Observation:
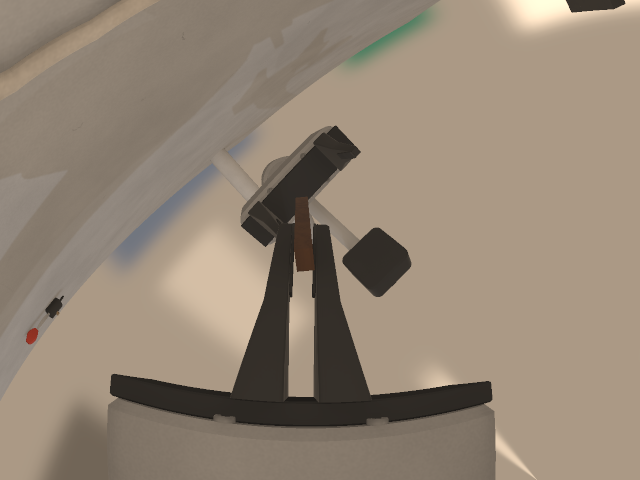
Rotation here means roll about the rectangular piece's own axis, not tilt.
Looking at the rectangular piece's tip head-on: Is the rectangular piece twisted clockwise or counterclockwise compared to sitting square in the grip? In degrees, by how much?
7° clockwise
